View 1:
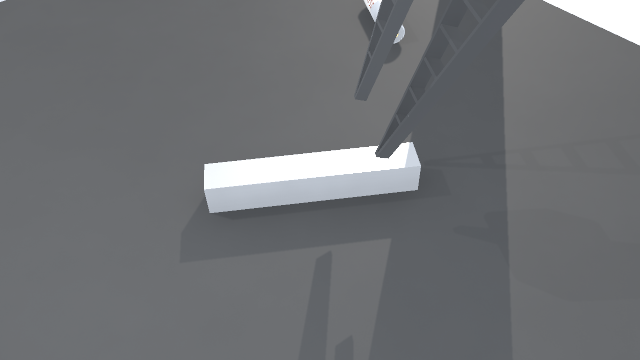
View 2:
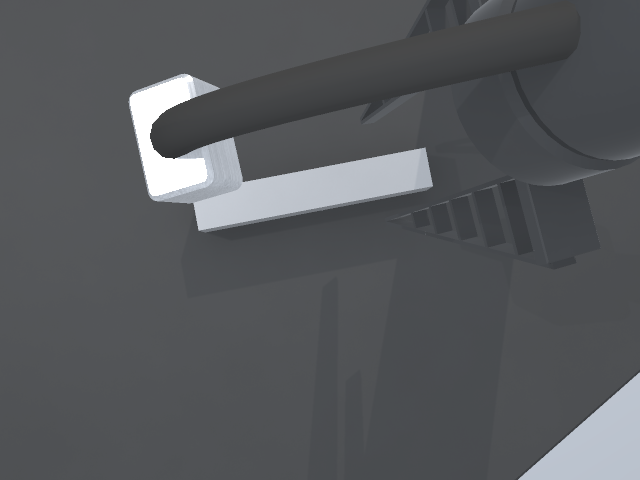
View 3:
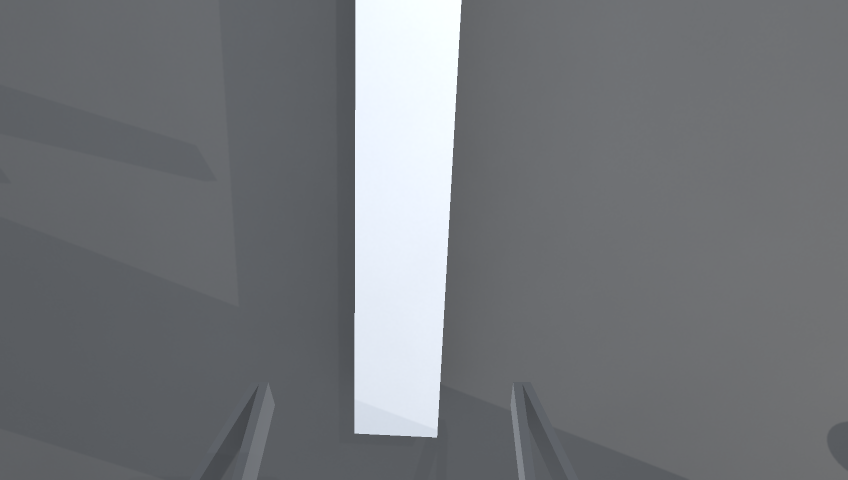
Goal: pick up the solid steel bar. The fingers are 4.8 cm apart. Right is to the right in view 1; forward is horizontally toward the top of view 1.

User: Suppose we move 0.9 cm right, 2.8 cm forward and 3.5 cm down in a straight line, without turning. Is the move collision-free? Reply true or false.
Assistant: false
